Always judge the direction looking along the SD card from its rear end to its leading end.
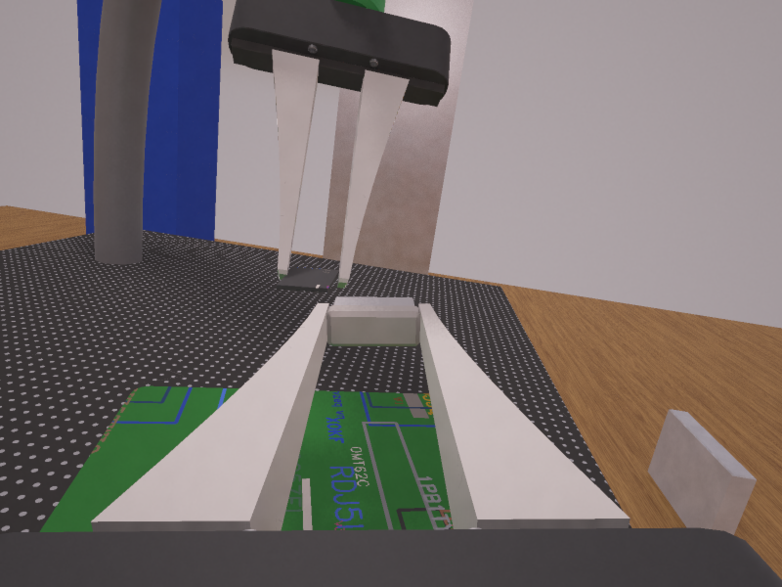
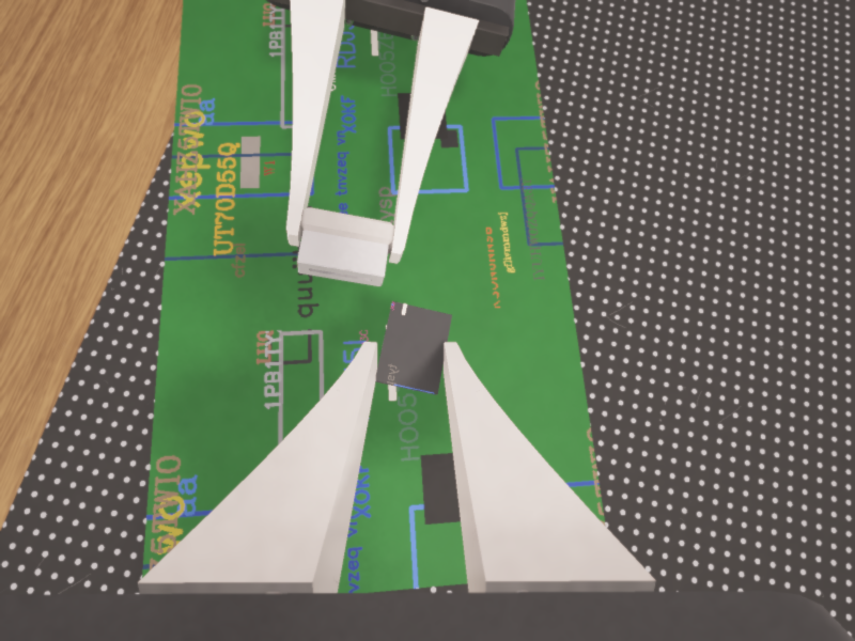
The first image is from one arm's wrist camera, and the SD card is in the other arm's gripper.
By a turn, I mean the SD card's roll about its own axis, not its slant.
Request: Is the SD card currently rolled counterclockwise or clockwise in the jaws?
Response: Clockwise
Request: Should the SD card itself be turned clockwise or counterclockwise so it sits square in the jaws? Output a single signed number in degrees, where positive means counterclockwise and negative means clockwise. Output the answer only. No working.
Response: 8
